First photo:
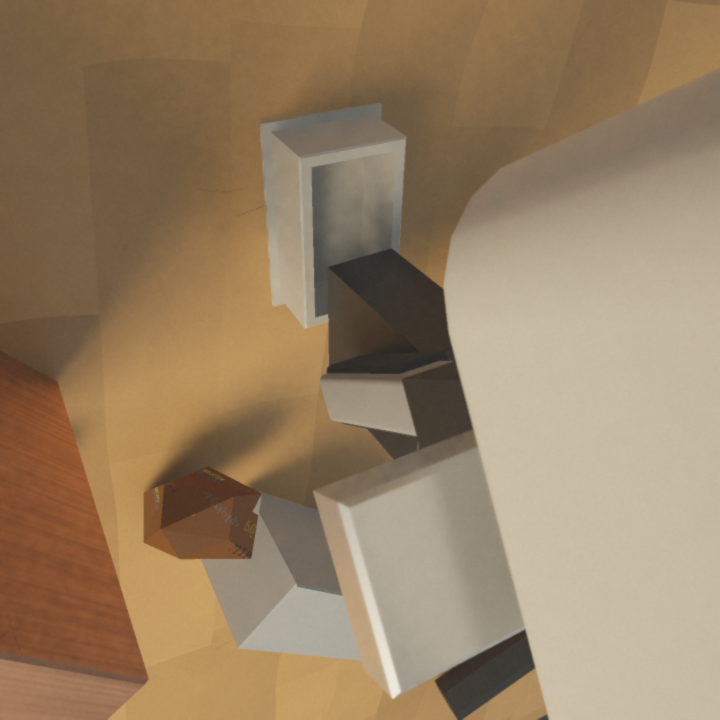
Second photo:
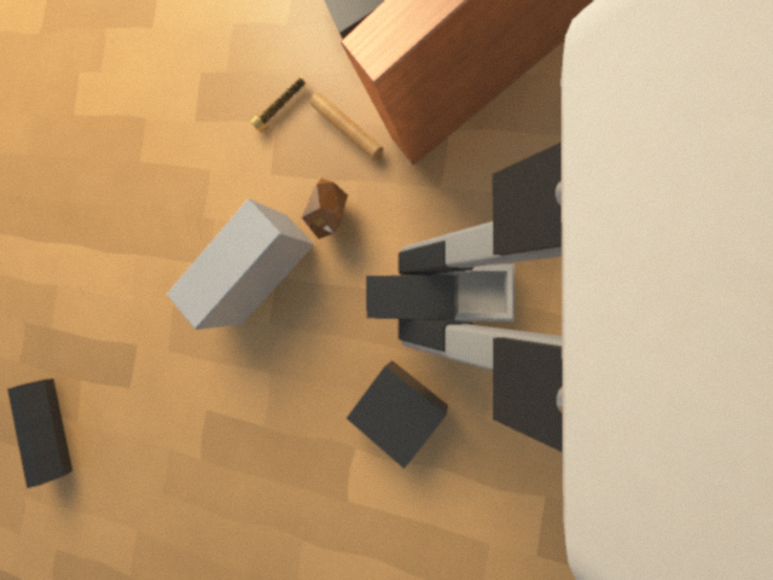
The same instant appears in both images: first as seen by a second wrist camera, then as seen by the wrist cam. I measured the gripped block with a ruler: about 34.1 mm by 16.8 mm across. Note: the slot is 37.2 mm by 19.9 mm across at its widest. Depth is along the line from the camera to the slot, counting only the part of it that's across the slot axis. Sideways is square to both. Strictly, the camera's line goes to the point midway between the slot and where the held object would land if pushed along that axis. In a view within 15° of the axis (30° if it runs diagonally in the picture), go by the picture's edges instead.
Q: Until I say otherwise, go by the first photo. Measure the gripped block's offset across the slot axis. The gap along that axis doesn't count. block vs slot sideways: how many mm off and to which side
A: 12 mm, left

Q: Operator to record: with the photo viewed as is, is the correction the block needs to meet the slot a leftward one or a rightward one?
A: Rightward

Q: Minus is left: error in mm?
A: -12 mm

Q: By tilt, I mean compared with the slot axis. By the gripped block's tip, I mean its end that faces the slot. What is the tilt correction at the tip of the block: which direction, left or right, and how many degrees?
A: Right, 3°

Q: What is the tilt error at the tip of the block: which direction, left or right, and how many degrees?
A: Left, 3°

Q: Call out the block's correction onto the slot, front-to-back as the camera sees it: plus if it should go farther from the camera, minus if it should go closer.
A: -17 mm

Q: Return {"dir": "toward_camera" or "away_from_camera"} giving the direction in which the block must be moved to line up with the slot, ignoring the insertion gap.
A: {"dir": "toward_camera"}

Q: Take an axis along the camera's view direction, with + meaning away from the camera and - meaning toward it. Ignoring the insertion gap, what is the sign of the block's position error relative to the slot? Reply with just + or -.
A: +
